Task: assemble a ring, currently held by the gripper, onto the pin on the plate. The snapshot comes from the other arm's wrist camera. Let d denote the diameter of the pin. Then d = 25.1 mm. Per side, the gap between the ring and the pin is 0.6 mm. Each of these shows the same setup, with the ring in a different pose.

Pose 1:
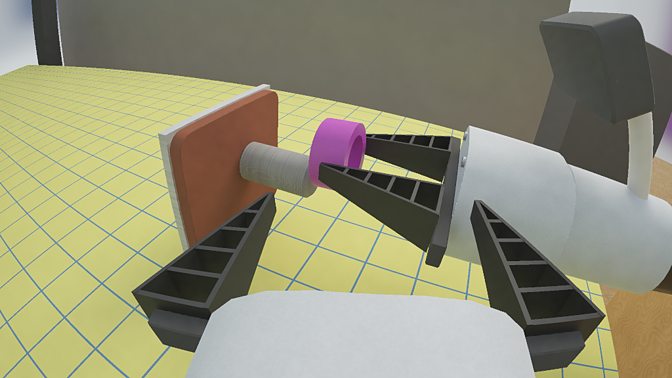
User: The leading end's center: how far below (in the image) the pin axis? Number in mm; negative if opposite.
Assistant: -16.2

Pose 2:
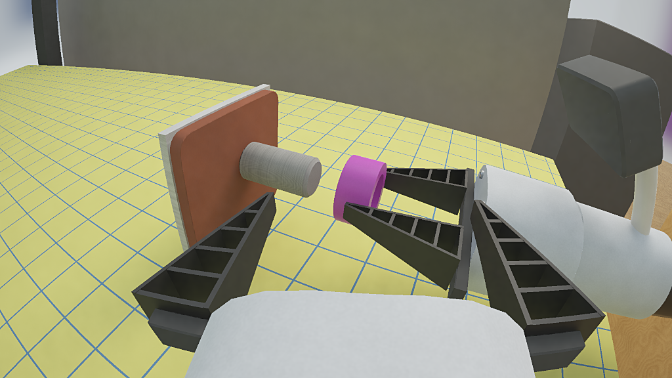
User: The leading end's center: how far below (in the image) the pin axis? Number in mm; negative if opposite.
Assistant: 0.0

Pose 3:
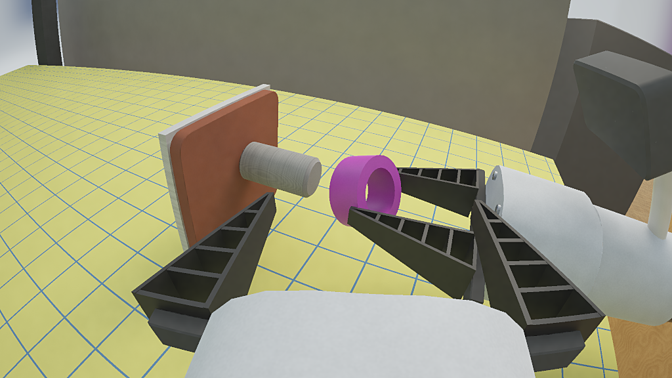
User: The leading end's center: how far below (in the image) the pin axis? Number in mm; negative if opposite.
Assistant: 0.9

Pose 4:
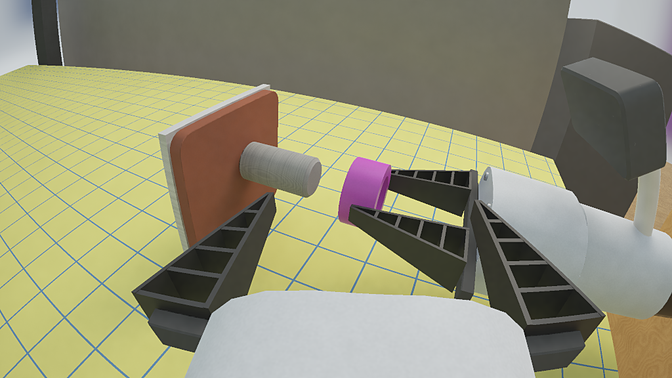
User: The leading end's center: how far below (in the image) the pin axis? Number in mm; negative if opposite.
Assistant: 0.4

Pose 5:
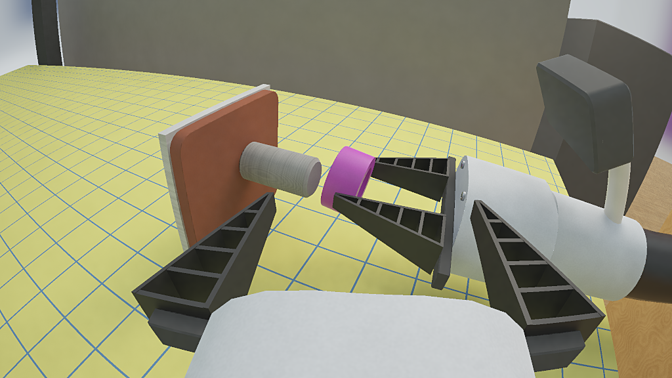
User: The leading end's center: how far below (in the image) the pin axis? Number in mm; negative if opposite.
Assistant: -5.0

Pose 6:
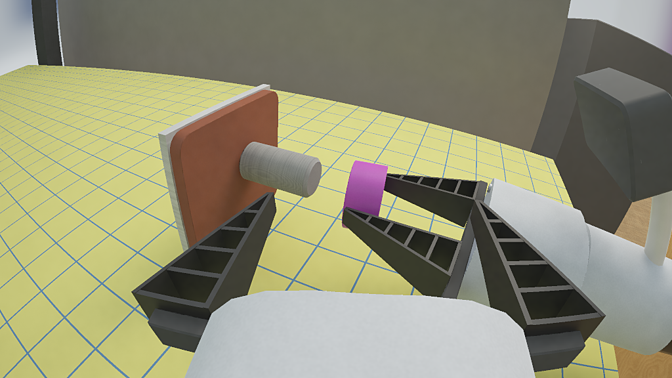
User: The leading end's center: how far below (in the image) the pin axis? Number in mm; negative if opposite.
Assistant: 3.0

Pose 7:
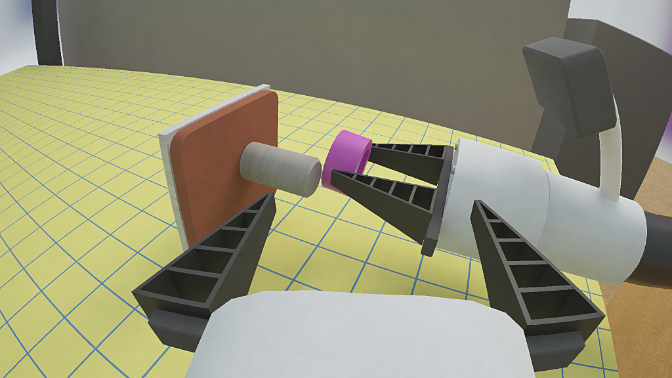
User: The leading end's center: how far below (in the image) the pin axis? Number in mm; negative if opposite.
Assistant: -15.4

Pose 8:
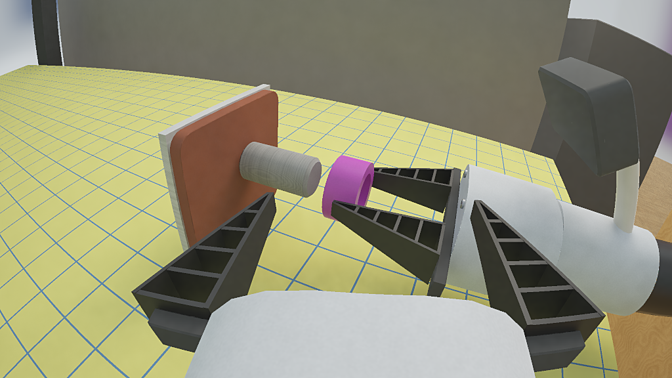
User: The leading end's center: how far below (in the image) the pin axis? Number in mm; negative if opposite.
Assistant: 1.2
